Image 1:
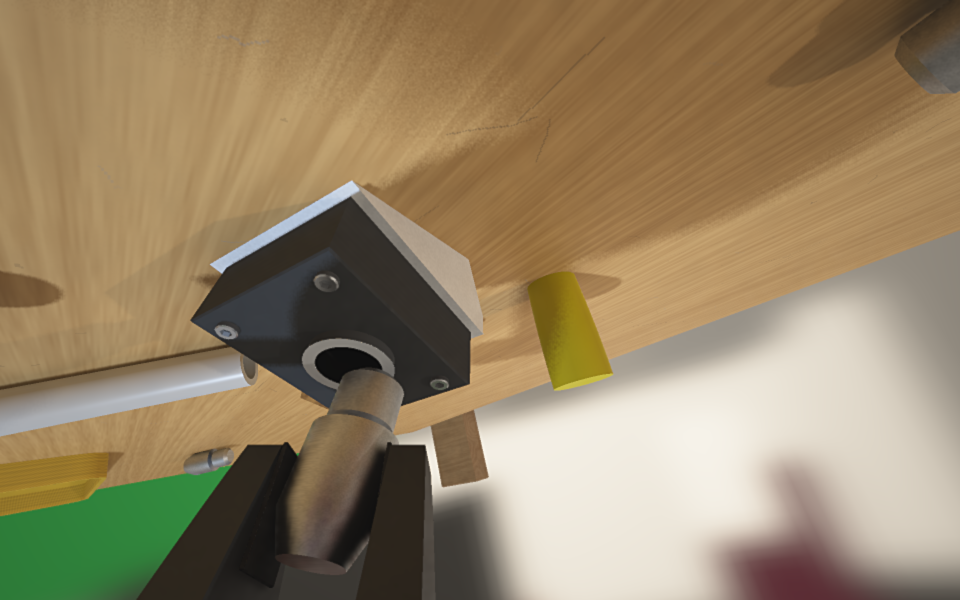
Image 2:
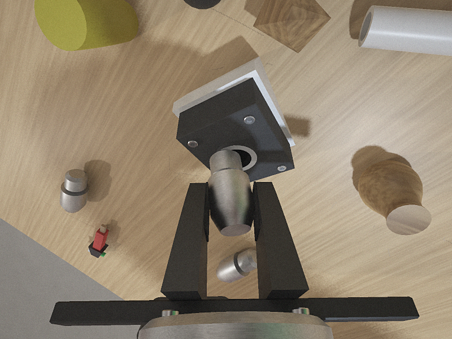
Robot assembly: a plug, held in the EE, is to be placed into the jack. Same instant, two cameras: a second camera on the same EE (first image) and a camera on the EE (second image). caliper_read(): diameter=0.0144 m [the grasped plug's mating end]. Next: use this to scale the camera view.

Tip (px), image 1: (375, 380)
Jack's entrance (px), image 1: (349, 367)
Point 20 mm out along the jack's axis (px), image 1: (325, 453)
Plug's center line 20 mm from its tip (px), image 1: (345, 466)
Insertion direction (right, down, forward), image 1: [0.00, -0.70, 0.72]
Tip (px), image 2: (224, 156)
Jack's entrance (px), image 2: (235, 159)
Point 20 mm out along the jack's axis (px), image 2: (237, 195)
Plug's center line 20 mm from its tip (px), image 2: (230, 193)
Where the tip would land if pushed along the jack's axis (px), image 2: (224, 154)
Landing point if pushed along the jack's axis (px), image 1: (376, 377)
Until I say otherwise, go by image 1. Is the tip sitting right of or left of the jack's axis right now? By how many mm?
6 mm right
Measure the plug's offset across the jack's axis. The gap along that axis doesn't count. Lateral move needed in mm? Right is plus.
-6 mm
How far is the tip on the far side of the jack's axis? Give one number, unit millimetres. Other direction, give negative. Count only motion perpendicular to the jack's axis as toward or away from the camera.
2
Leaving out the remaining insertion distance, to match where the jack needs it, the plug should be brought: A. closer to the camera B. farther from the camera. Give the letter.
A
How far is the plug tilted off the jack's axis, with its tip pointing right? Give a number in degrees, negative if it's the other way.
6
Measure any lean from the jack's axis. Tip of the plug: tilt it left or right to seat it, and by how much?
Left by 6°
